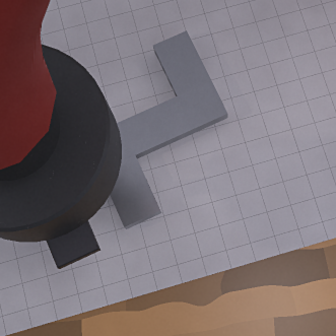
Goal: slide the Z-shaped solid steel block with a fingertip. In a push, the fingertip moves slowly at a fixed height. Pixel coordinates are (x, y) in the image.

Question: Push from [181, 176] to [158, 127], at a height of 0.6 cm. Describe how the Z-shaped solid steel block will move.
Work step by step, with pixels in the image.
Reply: In the image, it goes mostly up.
The center of mass is at [157, 127].
The push's line passes through the center of mass.
Pushing up, through the center of mass, slides it with almost no turn.
Answer: It slides along with almost no turn.
